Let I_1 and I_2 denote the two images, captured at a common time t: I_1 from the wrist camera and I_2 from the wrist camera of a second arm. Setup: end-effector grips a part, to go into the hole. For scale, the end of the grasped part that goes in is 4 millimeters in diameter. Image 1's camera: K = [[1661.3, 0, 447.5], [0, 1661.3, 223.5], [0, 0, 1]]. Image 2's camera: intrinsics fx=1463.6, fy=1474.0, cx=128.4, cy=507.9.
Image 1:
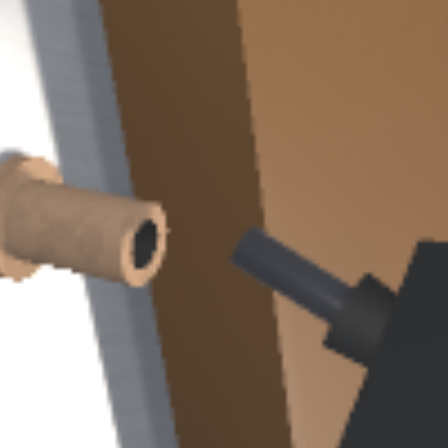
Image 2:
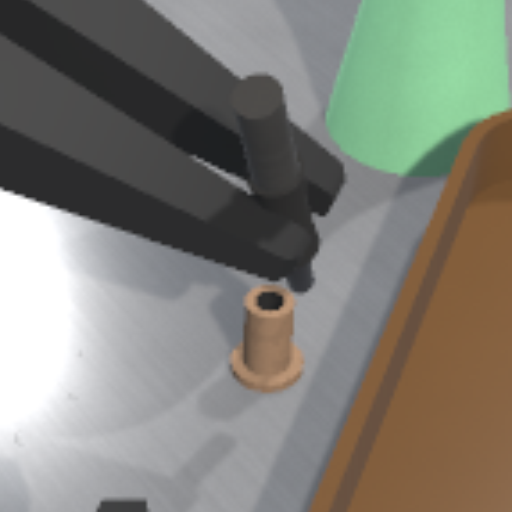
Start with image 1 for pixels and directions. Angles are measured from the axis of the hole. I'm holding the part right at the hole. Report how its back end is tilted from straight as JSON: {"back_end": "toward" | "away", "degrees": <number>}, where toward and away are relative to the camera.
{"back_end": "away", "degrees": 14}
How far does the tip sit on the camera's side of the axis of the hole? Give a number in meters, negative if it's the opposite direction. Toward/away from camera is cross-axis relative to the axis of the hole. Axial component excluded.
-0.0053
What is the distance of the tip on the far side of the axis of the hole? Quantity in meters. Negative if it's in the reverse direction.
0.0053
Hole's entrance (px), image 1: [144, 244]
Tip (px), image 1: [242, 244]
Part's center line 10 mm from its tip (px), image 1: [334, 301]
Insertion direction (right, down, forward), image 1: [-0.93, -0.19, 0.33]
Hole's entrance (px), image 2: [269, 301]
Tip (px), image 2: [301, 282]
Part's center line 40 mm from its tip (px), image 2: [265, 129]
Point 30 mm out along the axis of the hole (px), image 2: [277, 135]
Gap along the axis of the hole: 0.0068 m
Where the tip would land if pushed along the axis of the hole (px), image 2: [298, 316]
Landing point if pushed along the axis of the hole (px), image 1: [177, 230]
